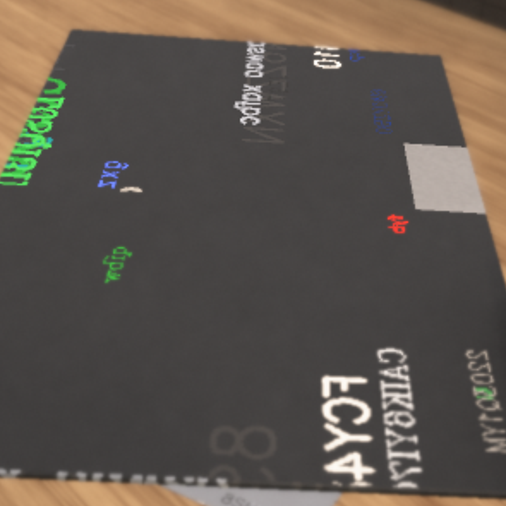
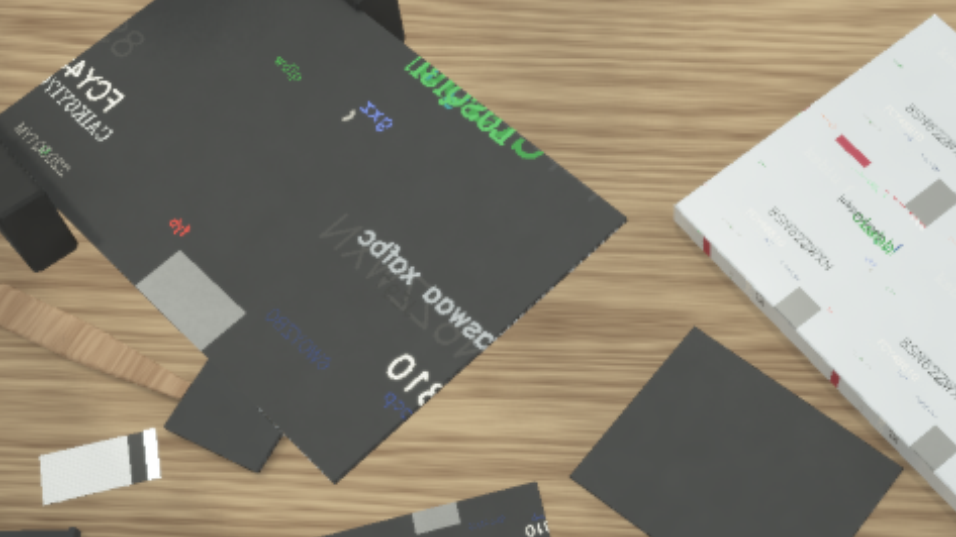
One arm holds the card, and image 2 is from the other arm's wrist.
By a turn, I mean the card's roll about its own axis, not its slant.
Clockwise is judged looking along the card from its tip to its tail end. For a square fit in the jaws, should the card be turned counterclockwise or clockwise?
clockwise
